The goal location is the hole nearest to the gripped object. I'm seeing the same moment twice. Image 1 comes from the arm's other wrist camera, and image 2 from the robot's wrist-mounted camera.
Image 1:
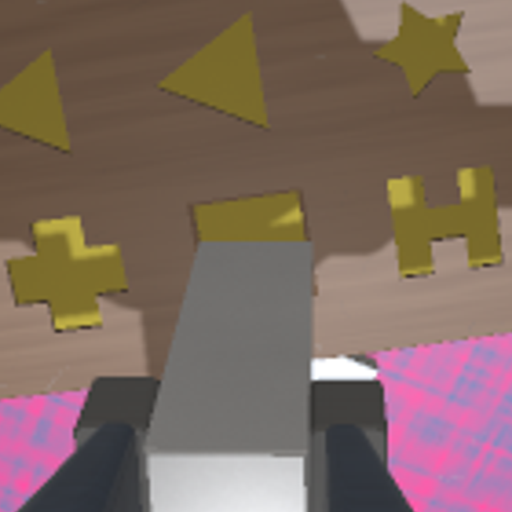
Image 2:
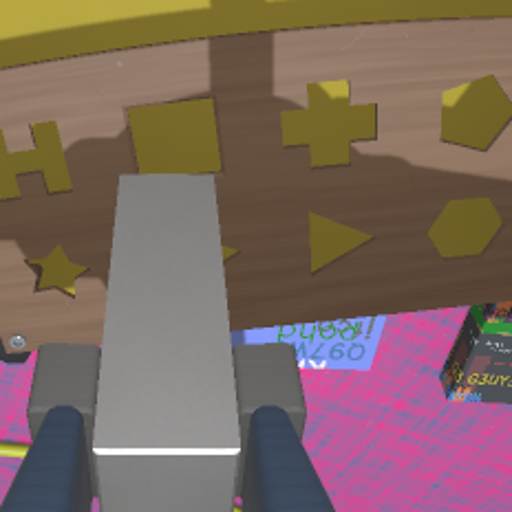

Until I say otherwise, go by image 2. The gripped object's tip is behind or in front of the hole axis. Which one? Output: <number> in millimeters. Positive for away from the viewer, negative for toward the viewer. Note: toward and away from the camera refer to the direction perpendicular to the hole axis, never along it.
+2
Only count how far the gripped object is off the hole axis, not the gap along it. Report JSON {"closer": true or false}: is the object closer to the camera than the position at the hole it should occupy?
{"closer": false}
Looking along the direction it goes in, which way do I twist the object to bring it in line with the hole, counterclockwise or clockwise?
Twist it 8° counterclockwise.
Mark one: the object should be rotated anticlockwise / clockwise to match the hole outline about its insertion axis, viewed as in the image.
anticlockwise
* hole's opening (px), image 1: (253,250)
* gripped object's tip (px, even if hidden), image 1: (257,293)
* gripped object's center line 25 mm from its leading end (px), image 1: (249,352)
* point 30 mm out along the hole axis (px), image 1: (246,307)
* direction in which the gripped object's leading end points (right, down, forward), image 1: [0.00, -0.31, 0.95]
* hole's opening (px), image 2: (175,142)
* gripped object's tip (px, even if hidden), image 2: (166,212)
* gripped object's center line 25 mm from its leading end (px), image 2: (166,281)
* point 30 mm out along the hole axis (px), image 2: (175,204)
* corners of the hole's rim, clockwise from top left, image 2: (126,110), (212,99), (221,173), (140,183)
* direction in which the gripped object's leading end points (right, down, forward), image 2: [0.00, -0.63, 0.77]
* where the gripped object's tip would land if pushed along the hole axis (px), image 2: (167,151)
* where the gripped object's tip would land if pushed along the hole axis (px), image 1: (262,238)
